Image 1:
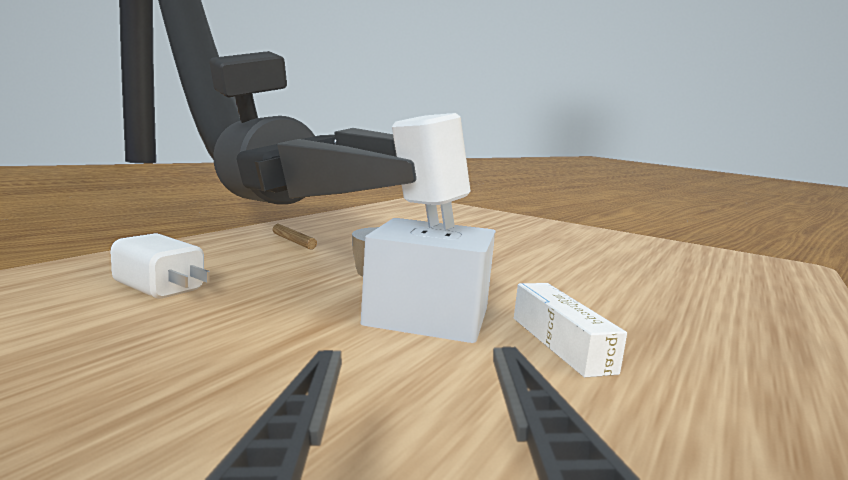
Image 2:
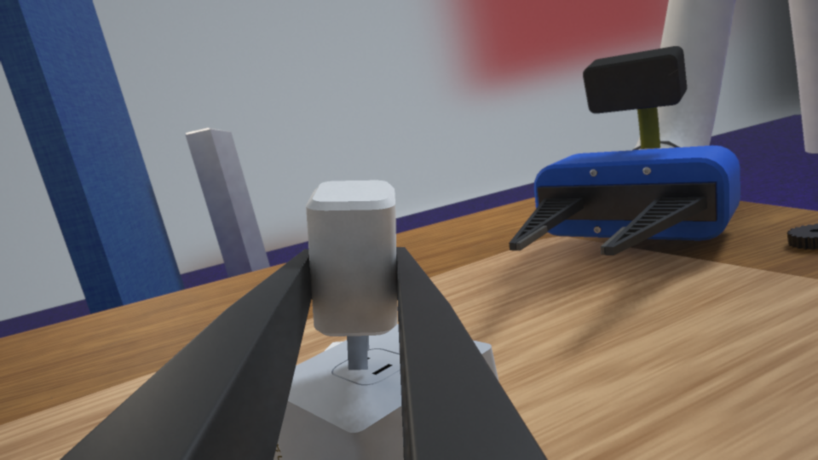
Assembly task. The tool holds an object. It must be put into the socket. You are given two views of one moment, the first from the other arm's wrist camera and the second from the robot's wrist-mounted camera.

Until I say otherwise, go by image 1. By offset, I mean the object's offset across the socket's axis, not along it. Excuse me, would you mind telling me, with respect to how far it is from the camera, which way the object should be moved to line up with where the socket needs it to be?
Nearer the camera

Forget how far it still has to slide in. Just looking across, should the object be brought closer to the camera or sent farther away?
closer

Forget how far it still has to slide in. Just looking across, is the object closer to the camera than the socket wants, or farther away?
farther away

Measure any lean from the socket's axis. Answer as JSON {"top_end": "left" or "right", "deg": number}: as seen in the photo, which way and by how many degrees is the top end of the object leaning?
{"top_end": "left", "deg": 13}

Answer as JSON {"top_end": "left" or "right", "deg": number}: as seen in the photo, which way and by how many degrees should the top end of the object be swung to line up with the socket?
{"top_end": "right", "deg": 13}

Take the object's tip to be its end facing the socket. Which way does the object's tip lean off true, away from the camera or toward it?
Away

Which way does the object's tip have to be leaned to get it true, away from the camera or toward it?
Toward

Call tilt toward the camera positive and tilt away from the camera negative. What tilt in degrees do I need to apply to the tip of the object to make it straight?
+4°

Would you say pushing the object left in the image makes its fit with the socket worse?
No

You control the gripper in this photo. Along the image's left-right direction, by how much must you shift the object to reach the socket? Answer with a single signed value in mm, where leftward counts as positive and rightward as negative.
+2.6 mm
